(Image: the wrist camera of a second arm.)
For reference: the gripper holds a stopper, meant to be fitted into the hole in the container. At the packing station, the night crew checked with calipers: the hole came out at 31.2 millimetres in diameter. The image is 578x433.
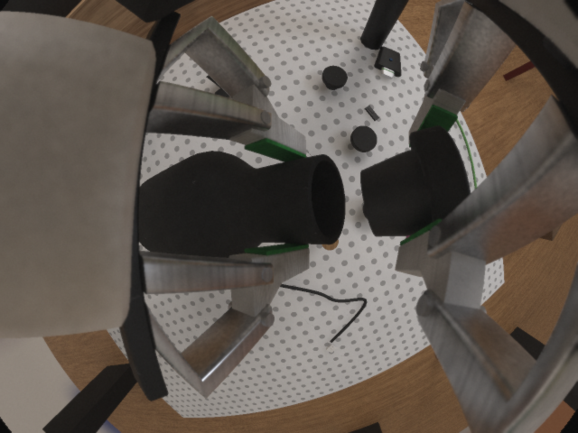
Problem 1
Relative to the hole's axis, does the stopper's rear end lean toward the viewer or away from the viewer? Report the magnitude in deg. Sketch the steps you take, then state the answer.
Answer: If it were straight, the stopper would be seen about 77° from end-on
It's seen about 80° from end-on
Its rear end leans 80 - 77 = 3° away from the viewer, so its leading end points toward the viewer
Answer: 3 degrees away
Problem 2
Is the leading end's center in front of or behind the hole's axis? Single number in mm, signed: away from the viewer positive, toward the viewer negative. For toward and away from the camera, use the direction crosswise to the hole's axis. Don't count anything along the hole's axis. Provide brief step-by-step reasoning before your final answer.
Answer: Leading end at (370, 203), hole at (330, 199)
Gap along the axis ≈ 15.6 mm
Pushed straight in, it lands at (333, 205)
Its miss has a component of 3.1 px away from the viewer
Scale that way ≈ 0.96 px/mm
Offset = 3.1 / 0.96 = 3.2 mm
Answer: 3.2
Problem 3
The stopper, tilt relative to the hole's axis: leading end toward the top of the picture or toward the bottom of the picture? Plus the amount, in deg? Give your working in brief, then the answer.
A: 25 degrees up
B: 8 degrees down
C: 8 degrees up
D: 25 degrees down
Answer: Leading end at (370, 203)
30 mm back along its center line: (445, 186)
If it were straight, that would be at (447, 198)
The difference has a component of 12.1 px toward the top of the picture
At about 2.82 px/mm, that's 12.1 / 2.82 = 4.3 mm
Its rear end leans asin(4.3 / 30) = 8° that way, so its leading end points toward the bottom of the picture
Answer: B
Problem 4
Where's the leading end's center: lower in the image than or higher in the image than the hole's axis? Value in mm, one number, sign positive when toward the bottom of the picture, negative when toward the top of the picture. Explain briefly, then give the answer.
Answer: Leading end at (370, 203), hole at (330, 199)
Gap along the axis ≈ 15.6 mm
Pushed straight in, it lands at (333, 205)
Its miss has a component of 6.7 px toward the bottom of the picture
Scale that way ≈ 2.47 px/mm
Offset = 6.7 / 2.47 = 2.7 mm
Answer: 2.7
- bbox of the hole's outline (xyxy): [311, 160, 343, 238]
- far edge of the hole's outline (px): (343, 198)
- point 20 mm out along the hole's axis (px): (379, 195)
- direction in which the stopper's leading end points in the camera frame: [-0.82, 0.19, 0.54]
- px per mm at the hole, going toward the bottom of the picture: 2.5
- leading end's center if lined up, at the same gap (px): (368, 196)
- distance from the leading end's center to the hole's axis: 4.2 mm
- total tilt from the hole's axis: 9 degrees
